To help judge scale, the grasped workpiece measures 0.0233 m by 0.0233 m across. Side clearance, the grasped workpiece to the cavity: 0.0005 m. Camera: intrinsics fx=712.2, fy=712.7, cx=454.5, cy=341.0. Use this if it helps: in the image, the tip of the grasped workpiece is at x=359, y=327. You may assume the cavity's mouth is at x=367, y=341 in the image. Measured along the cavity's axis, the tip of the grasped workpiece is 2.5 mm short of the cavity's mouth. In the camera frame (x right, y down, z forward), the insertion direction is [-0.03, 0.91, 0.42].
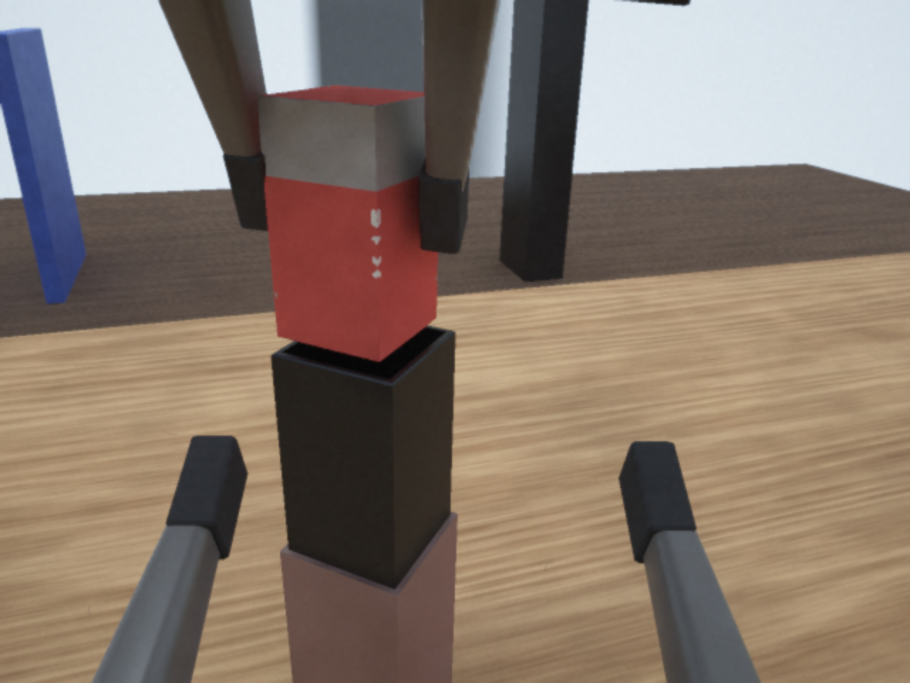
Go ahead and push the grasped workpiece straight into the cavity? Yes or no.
No. Shift the grasped workpiece 1.4 mm to the right and 1.4 mm nearer to the camera. Then push it straight in.

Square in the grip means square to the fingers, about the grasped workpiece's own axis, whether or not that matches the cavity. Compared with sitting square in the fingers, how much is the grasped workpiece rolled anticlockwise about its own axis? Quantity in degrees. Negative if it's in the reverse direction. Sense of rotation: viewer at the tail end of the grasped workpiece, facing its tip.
-17

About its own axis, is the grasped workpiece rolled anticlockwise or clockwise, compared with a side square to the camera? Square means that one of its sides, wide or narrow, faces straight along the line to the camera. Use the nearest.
Clockwise
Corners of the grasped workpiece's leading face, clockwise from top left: x=277, y=337, x=343, y=298, x=436, y=318, x=379, y=362
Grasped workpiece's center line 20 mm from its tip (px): x=356, y=232
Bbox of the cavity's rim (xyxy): [281, 310, 446, 379]
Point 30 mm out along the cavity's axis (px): x=363, y=195
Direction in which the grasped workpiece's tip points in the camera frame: [-0.03, 0.91, 0.42]
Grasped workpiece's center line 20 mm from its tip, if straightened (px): x=356, y=232
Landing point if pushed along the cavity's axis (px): x=360, y=338
